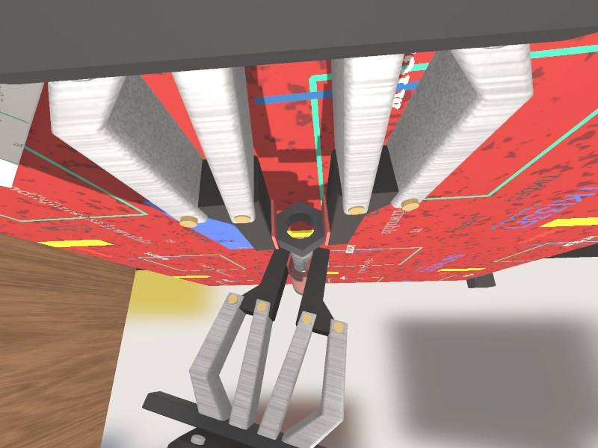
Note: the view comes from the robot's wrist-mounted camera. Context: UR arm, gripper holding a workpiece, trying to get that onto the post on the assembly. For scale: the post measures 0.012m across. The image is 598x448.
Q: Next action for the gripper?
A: It's lined up and straight, so push it straight on.
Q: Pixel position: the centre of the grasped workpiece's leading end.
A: (300, 233)
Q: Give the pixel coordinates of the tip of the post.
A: (301, 247)
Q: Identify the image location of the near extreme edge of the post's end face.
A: (302, 258)
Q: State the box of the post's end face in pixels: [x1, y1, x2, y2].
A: [290, 237, 312, 258]
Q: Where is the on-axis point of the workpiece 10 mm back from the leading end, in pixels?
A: (300, 225)
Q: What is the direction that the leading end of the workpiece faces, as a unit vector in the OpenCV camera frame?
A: [0.03, 0.40, 0.92]
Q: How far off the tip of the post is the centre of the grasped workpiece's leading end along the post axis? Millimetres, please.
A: 19.6 mm
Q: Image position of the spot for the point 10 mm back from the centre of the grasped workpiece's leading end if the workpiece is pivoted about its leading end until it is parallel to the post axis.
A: (300, 225)
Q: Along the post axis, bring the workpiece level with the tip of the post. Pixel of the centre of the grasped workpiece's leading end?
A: (301, 247)
